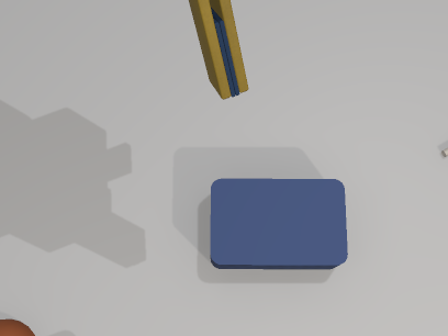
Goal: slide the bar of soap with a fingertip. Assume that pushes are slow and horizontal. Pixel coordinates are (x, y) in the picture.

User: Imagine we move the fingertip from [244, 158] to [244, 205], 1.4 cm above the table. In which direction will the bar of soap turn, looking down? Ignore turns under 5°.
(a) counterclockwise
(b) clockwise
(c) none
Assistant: a
